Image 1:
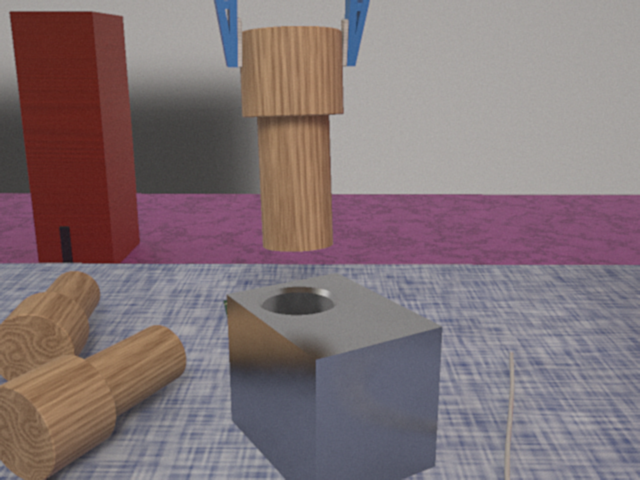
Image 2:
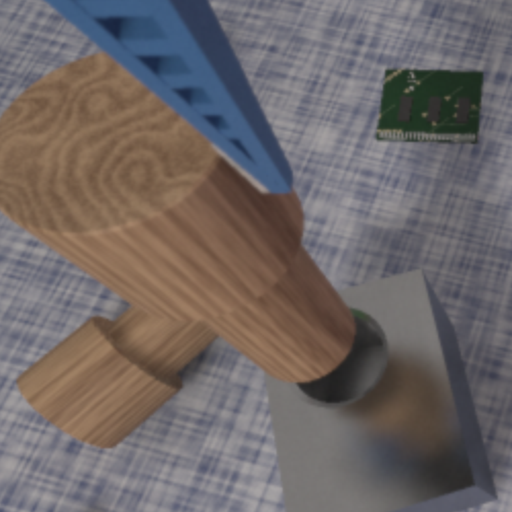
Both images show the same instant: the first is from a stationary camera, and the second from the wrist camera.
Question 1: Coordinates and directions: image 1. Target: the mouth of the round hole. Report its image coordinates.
(298, 300)

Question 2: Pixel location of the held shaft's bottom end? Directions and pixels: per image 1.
(298, 244)

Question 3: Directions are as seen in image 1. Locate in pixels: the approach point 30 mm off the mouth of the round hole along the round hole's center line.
(297, 232)

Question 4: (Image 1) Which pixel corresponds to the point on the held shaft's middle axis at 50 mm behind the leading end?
(293, 122)

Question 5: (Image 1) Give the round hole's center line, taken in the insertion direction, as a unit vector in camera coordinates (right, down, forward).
[0.00, 0.96, 0.27]

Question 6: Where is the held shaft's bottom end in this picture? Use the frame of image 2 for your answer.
(304, 335)

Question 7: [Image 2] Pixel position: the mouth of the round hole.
(335, 356)

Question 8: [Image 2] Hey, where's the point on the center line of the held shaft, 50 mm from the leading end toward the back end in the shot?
(215, 243)

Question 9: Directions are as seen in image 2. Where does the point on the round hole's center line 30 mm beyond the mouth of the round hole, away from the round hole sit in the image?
(298, 326)

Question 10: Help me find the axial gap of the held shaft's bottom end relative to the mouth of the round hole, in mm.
25.0 mm

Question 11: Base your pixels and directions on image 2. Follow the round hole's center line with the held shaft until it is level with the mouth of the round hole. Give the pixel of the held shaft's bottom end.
(335, 359)

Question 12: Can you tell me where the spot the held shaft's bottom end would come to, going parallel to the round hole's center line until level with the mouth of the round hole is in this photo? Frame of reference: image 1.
(298, 300)

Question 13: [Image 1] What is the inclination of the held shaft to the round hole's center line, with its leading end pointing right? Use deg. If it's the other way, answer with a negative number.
2

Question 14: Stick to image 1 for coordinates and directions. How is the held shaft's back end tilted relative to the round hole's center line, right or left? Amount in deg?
left, 2°

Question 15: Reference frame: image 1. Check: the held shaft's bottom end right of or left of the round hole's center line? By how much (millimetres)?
right, 0.2 mm

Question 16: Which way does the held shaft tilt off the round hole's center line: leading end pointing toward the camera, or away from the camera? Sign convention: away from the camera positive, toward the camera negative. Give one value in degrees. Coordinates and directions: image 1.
-6

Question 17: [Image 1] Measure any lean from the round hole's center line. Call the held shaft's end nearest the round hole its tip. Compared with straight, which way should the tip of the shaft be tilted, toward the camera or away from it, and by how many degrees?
Away from the camera, 6°

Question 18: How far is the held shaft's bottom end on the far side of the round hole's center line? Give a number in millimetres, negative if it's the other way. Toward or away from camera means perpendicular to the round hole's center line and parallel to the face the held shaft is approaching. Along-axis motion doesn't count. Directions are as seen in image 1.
-1.0
